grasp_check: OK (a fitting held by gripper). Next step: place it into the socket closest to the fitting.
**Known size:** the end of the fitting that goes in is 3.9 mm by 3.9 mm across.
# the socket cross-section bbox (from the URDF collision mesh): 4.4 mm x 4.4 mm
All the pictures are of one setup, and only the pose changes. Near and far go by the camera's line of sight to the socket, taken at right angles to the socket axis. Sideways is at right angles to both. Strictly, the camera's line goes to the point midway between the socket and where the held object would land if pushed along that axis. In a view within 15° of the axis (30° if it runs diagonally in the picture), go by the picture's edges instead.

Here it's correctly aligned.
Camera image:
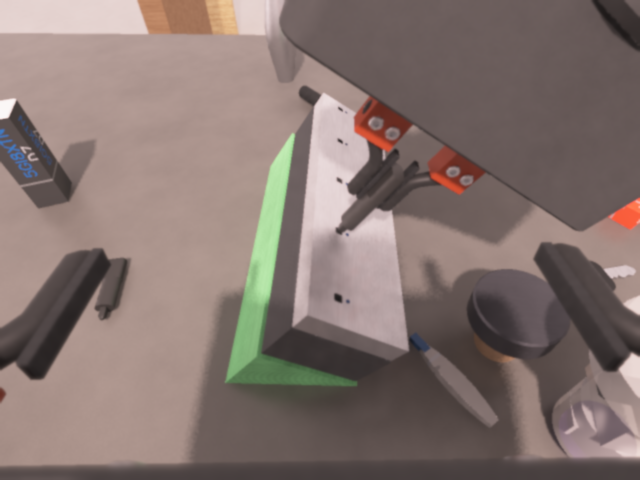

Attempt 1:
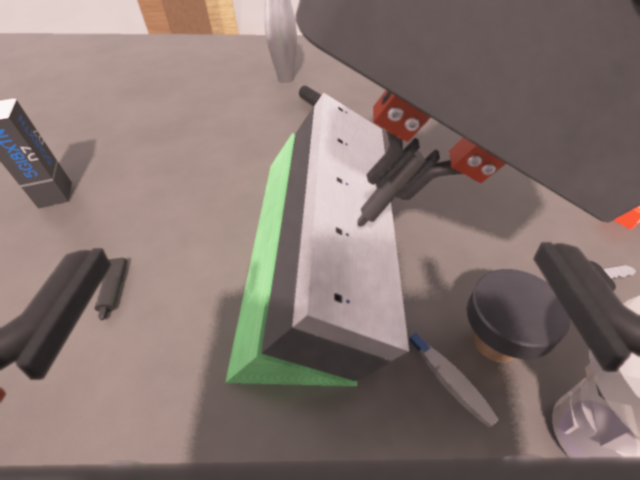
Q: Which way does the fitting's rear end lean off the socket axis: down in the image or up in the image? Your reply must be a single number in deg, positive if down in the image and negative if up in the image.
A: -5
